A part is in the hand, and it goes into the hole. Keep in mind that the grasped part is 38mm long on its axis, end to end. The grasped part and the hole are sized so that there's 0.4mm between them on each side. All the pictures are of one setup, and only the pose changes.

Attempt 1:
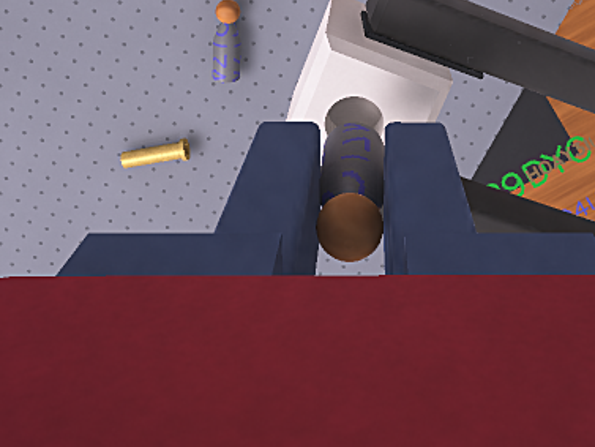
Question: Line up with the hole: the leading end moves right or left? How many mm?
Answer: 0 mm
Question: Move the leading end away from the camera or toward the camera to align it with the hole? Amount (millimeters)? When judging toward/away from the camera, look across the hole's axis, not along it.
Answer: 0 mm
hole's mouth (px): [354, 124]
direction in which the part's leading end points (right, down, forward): [-0.03, -0.28, 0.96]
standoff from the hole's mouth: 14 mm

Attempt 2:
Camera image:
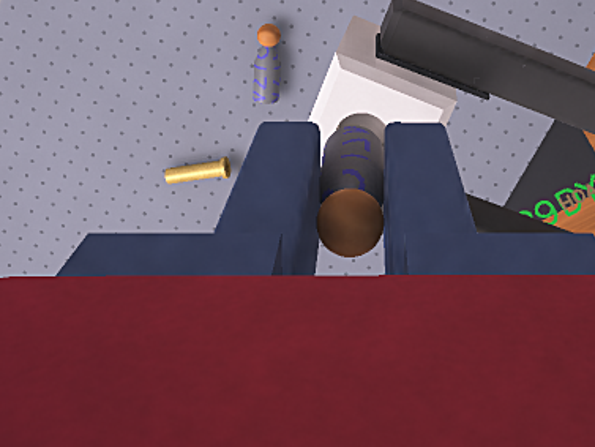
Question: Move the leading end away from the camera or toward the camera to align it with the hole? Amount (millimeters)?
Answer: away, 5 mm
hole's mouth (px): [362, 139]
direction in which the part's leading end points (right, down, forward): [-0.03, -0.23, 0.97]
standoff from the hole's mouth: 22 mm

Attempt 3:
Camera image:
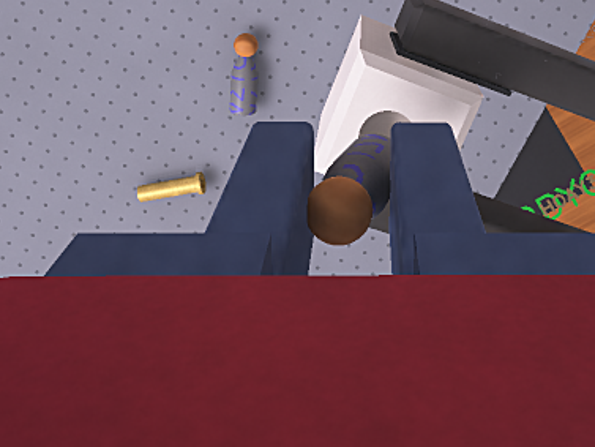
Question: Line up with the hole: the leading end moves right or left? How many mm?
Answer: right, 3 mm
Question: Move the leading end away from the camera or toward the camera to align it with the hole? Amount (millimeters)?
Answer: away, 1 mm
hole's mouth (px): [387, 138]
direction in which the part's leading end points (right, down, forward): [0.16, -0.11, 0.98]
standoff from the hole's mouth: 17 mm
